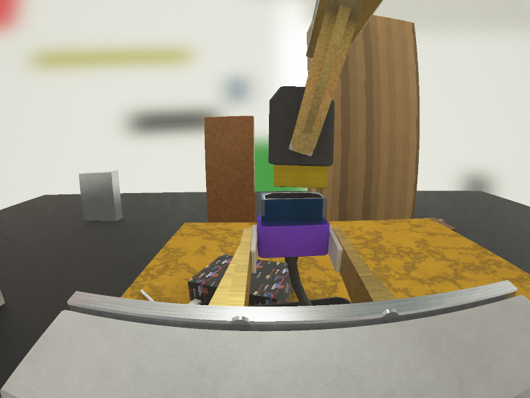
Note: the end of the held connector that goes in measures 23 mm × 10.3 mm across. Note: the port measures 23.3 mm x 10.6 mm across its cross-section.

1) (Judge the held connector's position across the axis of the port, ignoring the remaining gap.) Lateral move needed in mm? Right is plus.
-3.0 mm
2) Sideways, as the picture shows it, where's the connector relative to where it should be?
Too far right
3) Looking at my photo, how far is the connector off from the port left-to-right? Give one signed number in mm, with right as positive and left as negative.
+3.0 mm
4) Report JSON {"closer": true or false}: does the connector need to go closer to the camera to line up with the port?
{"closer": true}
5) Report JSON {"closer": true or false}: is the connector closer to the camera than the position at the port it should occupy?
{"closer": false}
